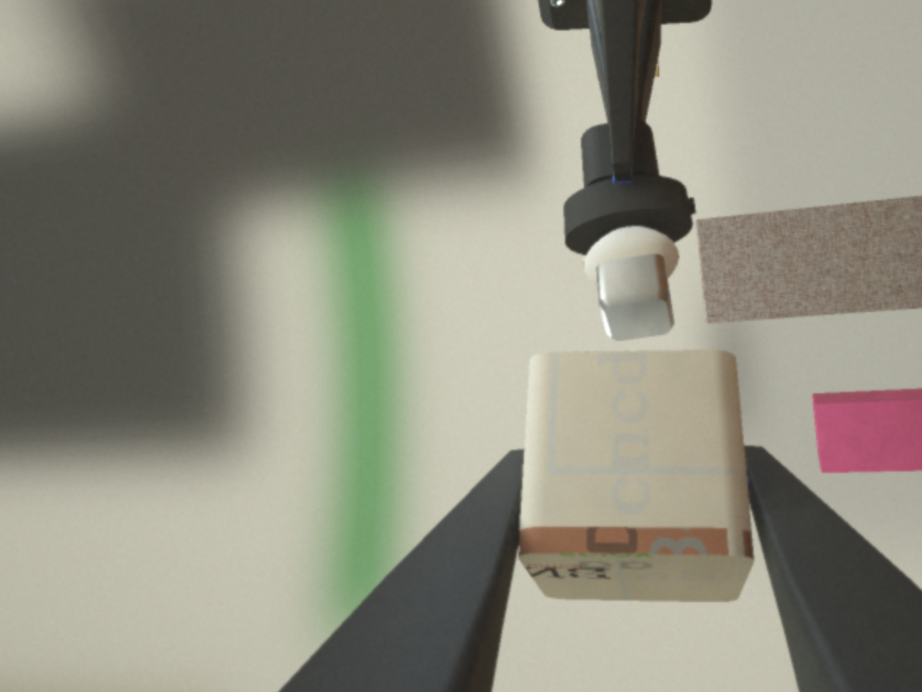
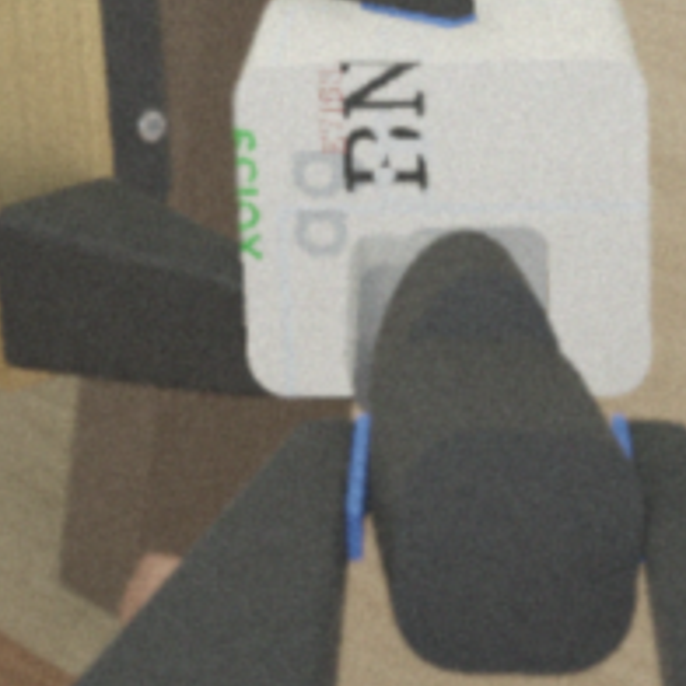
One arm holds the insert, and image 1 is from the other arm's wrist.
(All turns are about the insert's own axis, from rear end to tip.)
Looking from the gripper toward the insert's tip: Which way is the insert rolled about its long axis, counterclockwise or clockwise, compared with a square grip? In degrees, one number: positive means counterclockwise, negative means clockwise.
-5
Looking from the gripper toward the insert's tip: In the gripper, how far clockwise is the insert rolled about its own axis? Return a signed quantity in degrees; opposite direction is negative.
5
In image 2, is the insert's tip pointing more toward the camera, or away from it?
away
